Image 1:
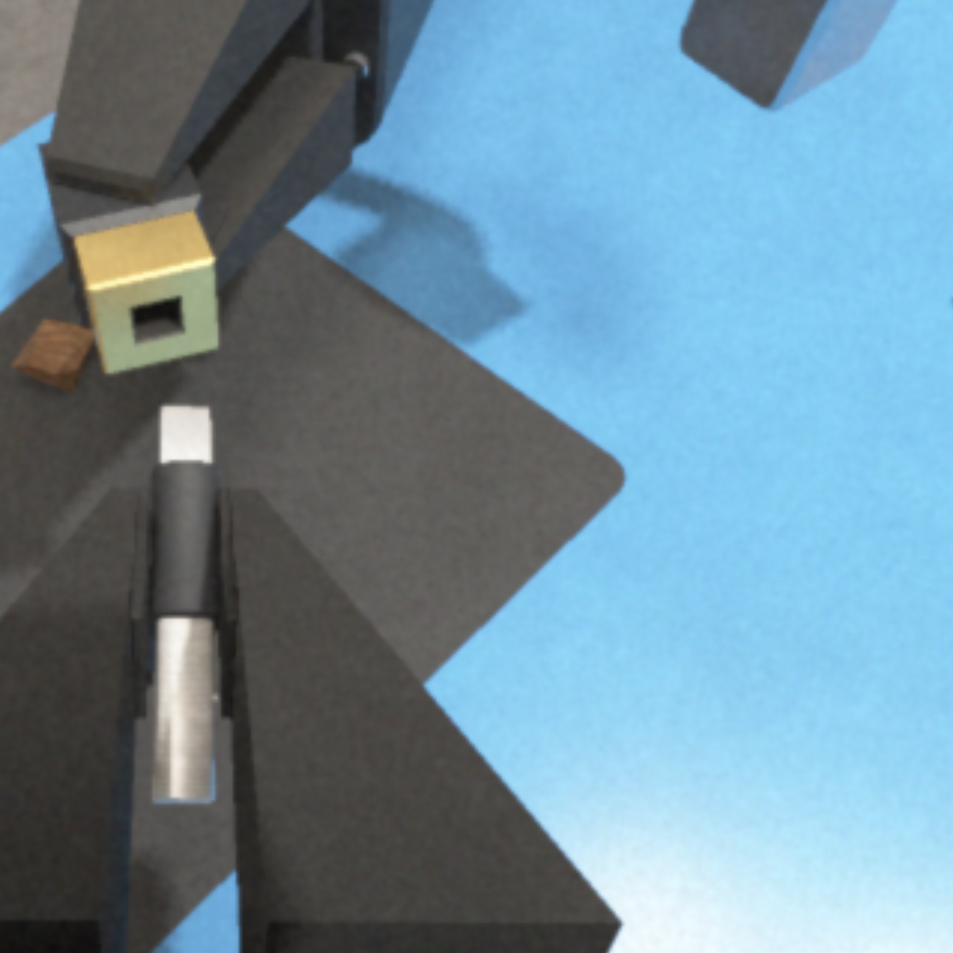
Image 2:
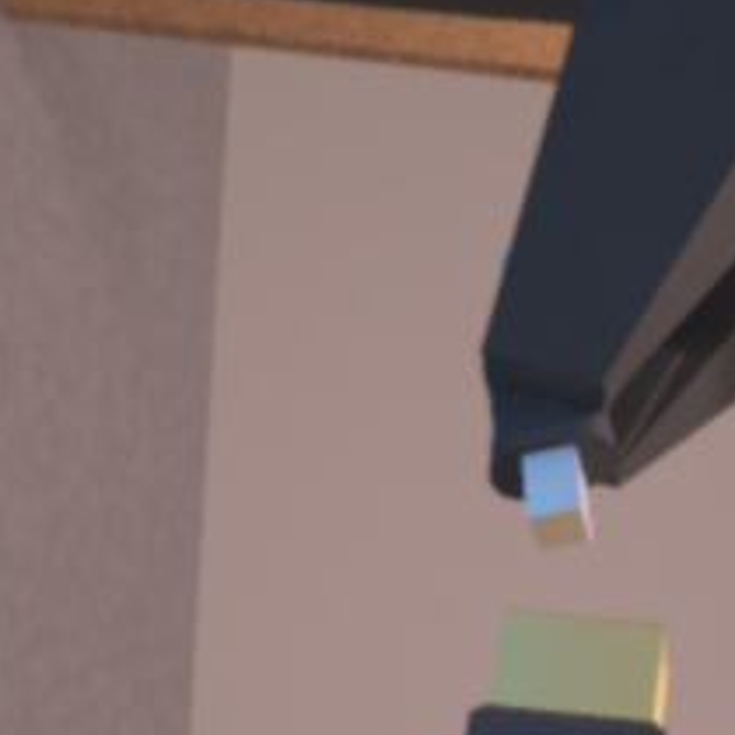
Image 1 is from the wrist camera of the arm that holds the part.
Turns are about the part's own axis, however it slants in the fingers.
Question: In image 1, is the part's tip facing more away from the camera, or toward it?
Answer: away
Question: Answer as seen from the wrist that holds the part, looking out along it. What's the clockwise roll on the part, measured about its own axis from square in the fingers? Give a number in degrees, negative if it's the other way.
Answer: 4
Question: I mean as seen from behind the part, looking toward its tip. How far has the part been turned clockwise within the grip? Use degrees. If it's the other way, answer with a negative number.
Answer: 4
